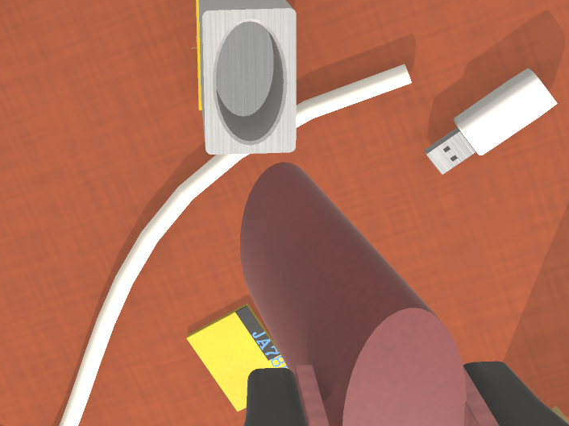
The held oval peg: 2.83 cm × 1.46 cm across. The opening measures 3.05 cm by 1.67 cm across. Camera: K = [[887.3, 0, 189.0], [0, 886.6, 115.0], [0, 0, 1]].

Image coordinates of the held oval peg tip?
(282, 242)
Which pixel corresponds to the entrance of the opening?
(250, 83)
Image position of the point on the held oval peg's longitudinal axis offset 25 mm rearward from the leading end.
(329, 312)
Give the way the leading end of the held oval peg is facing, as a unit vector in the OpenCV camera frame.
[-0.16, -0.25, 0.95]
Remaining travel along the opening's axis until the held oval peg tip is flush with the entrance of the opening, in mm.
Unclear when looking along the axis: about 73 to 96 mm. A look from the side would help.
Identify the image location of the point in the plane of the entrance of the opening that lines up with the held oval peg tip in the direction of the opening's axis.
(249, 121)
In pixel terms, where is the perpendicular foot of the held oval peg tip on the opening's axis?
(284, 186)
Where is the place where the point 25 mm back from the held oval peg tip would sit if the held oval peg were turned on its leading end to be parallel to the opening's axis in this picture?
(302, 313)
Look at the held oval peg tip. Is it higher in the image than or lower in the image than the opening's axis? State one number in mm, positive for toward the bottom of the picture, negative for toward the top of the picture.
9.9
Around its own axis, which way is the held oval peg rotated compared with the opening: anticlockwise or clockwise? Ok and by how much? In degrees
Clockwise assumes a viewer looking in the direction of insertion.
0 degrees
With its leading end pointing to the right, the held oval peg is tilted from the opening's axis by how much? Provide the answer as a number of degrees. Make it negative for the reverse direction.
-9
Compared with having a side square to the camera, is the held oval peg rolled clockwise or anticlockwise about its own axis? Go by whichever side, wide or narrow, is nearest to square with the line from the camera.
Clockwise
